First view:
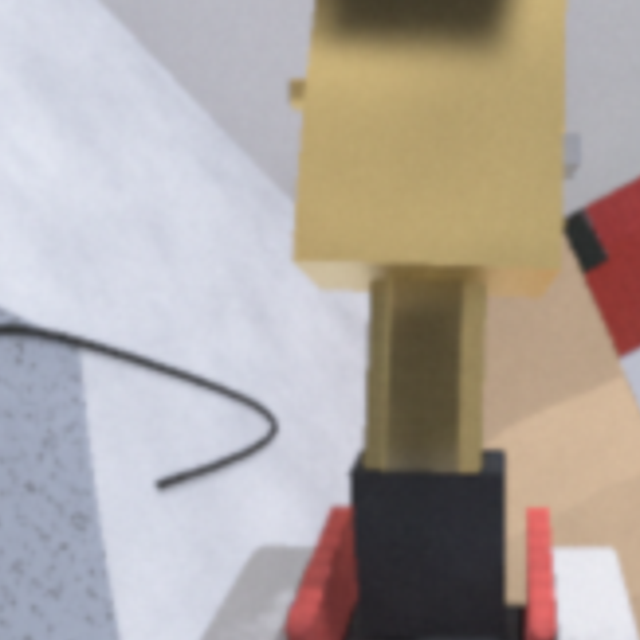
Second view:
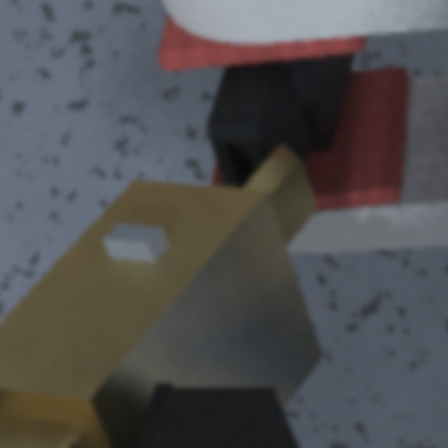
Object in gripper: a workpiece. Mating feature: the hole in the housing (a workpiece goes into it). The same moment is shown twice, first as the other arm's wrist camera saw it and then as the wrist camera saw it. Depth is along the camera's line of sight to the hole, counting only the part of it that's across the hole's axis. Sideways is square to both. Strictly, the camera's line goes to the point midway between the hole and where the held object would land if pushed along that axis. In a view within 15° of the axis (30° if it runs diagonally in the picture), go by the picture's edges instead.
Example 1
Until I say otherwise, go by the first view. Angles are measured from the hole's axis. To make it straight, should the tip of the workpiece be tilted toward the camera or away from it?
The tip should be tilted 18.2° away from the camera.
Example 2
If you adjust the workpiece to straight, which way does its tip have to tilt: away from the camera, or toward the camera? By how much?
Away from the camera, 18.2 degrees
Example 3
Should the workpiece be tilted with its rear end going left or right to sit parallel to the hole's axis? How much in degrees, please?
Left, 3.6 degrees
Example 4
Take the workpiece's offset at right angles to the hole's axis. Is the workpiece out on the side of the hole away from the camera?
No
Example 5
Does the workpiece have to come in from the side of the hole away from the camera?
No
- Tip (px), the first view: (421, 470)
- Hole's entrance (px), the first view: (428, 456)
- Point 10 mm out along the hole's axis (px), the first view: (424, 309)
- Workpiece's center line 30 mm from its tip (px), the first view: (442, 16)
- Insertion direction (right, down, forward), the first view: [0.00, 0.96, 0.29]
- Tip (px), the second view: (302, 184)
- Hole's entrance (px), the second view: (247, 181)
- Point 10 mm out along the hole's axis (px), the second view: (225, 257)
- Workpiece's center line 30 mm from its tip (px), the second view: (104, 421)
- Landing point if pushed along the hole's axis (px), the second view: (303, 178)
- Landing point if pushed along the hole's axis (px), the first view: (422, 482)
